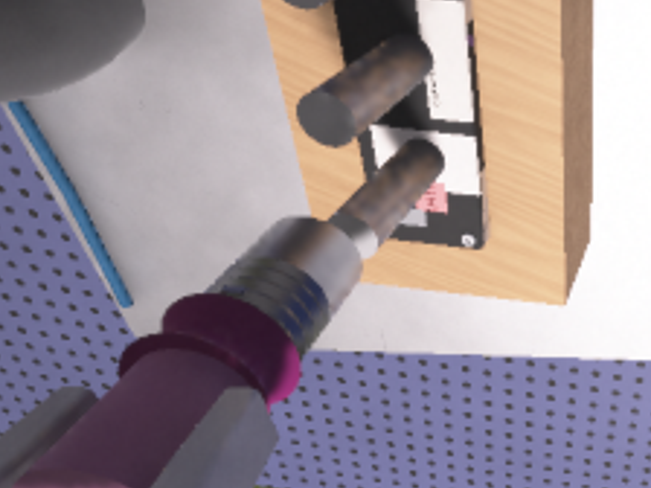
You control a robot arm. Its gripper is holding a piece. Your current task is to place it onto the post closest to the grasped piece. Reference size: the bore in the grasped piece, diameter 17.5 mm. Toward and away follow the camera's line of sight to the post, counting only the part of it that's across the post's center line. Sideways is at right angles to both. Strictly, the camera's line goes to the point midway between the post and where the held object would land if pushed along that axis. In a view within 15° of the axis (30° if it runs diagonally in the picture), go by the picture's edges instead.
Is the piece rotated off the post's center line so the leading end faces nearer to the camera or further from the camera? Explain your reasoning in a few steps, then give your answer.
If it were straight, the piece would be seen about 46° from end-on
It's seen about 43° from end-on
Its tail end leans 46 - 43 = 3° nearer to the camera, so its leading end points further from the camera
=> further

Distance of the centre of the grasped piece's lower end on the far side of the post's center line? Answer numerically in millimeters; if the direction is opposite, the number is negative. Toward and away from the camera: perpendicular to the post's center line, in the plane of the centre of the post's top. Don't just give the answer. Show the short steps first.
Leading end at (313, 256), post at (350, 237)
Gap along the axis ≈ 18.3 mm
Pushed straight on, it lands at (346, 222)
Its miss has a component of 8.9 px nearer to the camera
Scale that way ≈ 2.58 px/mm
Offset = 8.9 / 2.58 = 3.4 mm
=> -3.4

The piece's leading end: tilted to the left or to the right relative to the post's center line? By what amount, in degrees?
left, 2°
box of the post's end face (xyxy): [323, 213, 377, 259]
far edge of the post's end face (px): (336, 252)
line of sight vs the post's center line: 43°
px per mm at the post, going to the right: 3.6
